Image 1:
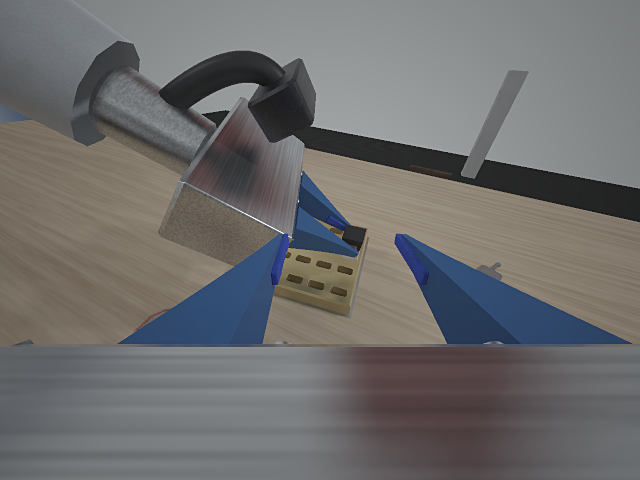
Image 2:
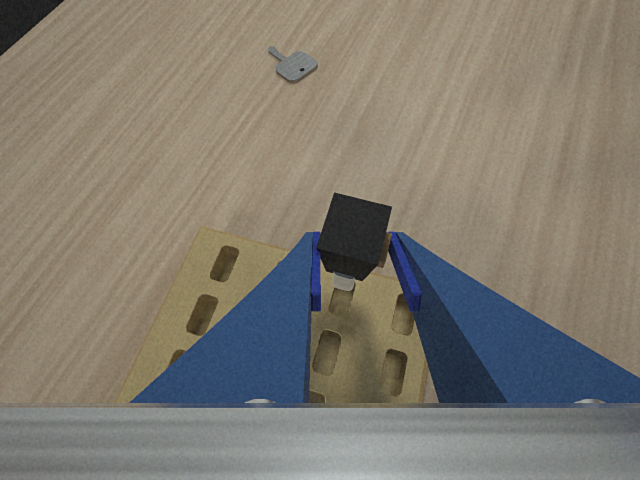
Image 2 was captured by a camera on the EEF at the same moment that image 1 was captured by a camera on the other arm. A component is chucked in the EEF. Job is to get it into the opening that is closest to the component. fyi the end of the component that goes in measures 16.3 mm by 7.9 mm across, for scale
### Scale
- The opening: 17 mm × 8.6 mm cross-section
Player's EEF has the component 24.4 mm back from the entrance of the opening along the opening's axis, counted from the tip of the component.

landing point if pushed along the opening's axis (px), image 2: (343, 290)

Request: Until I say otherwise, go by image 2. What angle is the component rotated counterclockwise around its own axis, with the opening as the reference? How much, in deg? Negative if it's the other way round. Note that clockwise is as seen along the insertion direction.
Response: 0.0
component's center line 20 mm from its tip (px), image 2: (351, 247)

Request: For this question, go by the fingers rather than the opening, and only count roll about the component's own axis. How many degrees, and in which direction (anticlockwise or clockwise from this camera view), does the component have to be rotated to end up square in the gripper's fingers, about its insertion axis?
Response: 16.3°, anticlockwise

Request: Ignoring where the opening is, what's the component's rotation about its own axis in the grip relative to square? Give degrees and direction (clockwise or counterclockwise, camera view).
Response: 16.3° clockwise

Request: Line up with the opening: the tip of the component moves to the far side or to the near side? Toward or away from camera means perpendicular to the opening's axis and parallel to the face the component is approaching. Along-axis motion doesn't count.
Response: near side
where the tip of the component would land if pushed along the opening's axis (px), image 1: (347, 270)
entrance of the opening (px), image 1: (344, 270)
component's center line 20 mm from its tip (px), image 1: (352, 243)
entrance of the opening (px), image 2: (342, 296)

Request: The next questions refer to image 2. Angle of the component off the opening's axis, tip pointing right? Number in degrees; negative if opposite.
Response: -0.2
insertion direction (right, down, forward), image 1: [-0.02, 0.67, 0.74]
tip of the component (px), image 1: (350, 256)
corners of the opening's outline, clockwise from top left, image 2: (337, 275), (356, 280), (347, 317), (327, 312)
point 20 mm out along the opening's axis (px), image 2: (345, 280)
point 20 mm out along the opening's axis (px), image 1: (346, 258)
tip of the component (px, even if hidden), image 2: (346, 269)
